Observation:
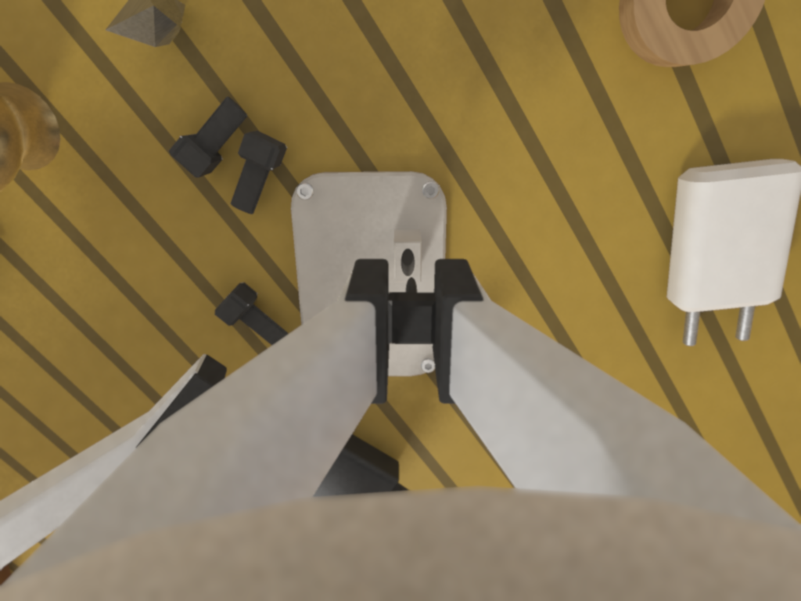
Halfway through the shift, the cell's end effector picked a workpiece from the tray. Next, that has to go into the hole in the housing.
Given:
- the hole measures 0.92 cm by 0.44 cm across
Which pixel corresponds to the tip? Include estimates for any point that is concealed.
[411, 290]
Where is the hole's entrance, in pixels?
[407, 262]
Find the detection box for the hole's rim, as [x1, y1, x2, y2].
[400, 248, 414, 276]
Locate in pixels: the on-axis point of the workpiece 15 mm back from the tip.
[411, 309]
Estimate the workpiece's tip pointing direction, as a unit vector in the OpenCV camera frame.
[0.02, -0.35, 0.94]
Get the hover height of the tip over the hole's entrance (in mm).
16.6 mm
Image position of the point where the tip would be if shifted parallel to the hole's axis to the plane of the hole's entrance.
[410, 271]
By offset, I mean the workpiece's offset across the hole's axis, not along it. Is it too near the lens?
No
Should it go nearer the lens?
Yes
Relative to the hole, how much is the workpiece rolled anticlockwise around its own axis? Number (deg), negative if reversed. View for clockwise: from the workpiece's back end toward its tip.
-0.5
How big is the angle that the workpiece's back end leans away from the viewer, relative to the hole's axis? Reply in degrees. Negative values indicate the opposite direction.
-1.6
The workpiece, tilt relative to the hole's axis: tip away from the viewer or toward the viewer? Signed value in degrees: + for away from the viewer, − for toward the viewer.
1.6
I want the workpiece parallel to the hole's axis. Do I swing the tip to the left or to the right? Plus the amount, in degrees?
Left, 0.9°
